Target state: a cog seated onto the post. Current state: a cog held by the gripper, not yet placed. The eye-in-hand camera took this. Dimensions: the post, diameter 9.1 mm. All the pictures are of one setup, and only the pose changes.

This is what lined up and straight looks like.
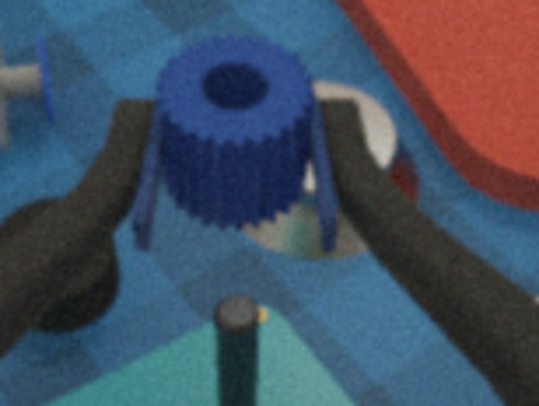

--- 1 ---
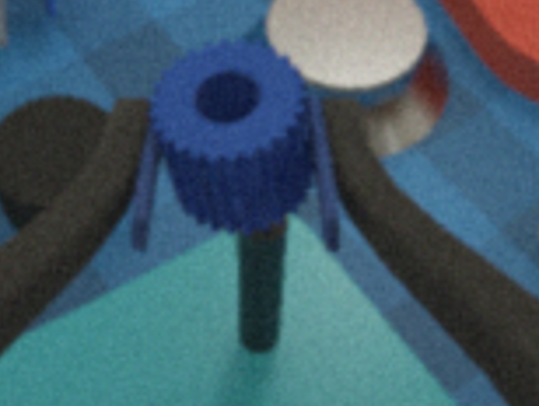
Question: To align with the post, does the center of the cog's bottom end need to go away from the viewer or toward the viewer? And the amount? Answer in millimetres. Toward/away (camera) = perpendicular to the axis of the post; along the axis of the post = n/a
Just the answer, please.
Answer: 0 mm
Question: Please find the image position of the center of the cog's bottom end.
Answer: (243, 174)
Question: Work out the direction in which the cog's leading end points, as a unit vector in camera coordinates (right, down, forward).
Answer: [0.12, 0.72, 0.69]

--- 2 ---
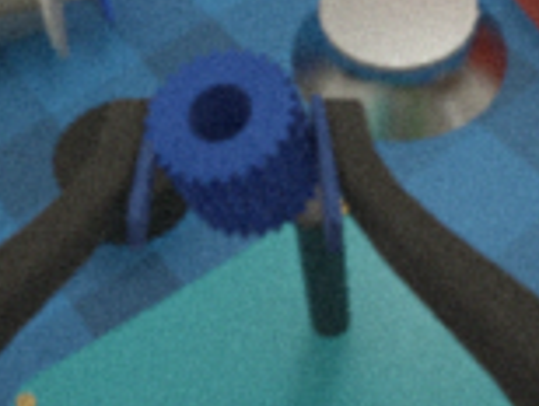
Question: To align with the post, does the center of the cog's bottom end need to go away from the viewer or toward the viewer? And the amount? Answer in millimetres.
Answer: Away, 1 mm
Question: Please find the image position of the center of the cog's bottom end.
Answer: (255, 174)
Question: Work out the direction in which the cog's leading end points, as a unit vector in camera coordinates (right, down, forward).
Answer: [0.27, 0.61, 0.74]

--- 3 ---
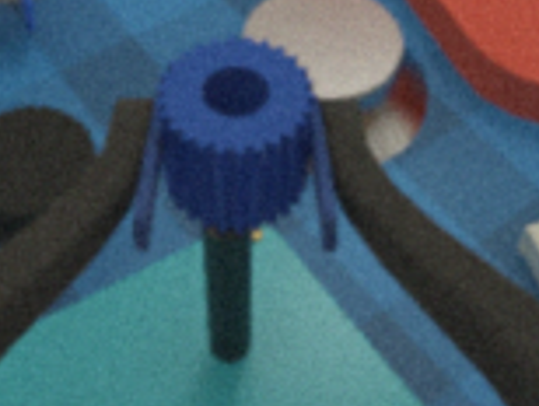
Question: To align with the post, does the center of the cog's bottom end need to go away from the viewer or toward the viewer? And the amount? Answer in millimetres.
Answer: 0 mm
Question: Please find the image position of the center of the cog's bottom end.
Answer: (236, 174)
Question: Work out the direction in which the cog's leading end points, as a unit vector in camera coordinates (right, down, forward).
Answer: [0.00, 0.75, 0.66]

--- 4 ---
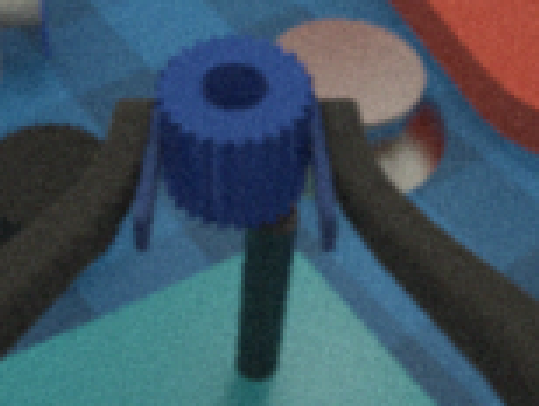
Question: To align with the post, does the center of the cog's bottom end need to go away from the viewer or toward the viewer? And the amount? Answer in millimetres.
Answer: 0 mm
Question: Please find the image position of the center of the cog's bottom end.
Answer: (235, 173)
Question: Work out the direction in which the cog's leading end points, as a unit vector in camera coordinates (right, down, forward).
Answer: [0.00, 0.78, 0.63]

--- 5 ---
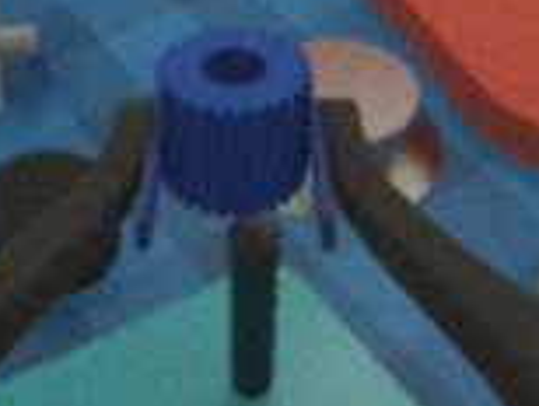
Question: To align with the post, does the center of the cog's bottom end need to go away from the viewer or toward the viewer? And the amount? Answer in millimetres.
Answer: 0 mm
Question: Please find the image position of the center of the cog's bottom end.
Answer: (234, 170)
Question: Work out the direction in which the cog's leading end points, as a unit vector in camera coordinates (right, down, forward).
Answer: [-0.01, 0.87, 0.49]

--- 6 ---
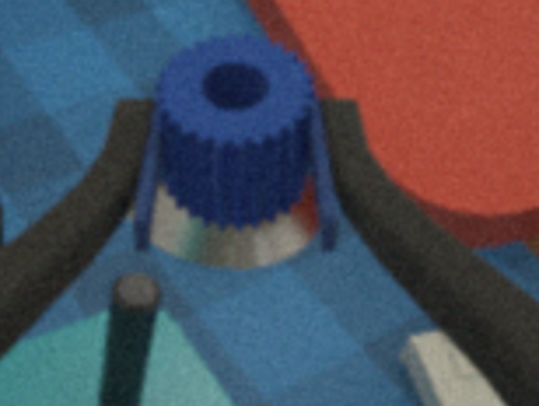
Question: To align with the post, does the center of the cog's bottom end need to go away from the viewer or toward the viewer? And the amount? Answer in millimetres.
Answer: Toward, 6 mm
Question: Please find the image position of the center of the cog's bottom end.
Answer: (235, 173)
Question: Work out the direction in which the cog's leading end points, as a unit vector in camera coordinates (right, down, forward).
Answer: [0.00, 0.78, 0.63]

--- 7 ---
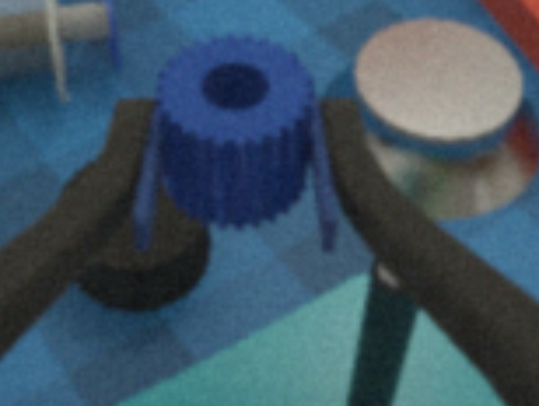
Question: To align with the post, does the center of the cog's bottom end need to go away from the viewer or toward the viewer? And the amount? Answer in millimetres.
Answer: Toward, 13 mm
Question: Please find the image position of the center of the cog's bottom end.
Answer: (235, 173)
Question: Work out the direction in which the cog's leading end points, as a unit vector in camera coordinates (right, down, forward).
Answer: [0.00, 0.78, 0.63]
